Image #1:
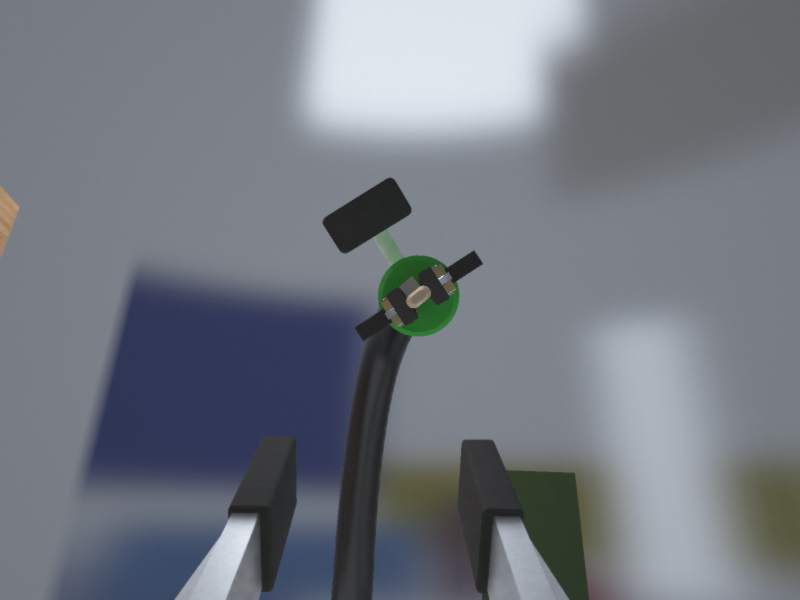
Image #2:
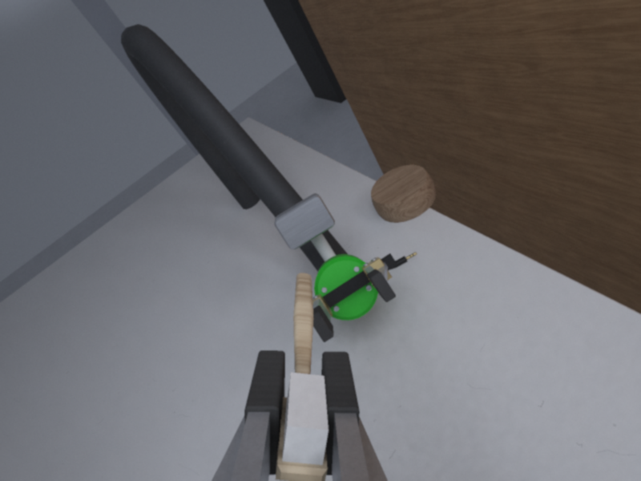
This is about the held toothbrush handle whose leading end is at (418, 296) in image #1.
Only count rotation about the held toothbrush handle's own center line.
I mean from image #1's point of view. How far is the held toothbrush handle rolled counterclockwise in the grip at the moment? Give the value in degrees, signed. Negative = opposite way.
6
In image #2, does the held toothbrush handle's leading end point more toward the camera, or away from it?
Away
